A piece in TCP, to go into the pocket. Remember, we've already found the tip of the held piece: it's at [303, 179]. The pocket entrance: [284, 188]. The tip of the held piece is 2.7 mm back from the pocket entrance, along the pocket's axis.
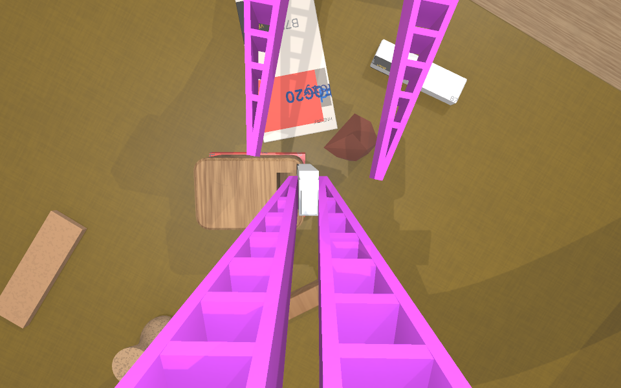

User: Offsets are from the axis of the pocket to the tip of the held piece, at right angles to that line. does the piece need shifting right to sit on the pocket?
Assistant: no
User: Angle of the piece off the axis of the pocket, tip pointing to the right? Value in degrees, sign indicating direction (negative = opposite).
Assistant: -2
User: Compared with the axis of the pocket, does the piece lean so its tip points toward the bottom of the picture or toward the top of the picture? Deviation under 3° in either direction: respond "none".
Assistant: none
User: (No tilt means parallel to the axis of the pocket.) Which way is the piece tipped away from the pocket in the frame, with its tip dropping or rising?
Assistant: dropping
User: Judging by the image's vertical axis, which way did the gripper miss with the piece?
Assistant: Up
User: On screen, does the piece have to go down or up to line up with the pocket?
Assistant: Down
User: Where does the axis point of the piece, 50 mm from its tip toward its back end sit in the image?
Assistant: [307, 189]
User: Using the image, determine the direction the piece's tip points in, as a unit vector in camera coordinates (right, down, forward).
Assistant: [-0.05, -0.13, 0.99]
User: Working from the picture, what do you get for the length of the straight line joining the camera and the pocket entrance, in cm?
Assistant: 20.3 cm
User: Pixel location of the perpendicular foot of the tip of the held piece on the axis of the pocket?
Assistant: [284, 189]
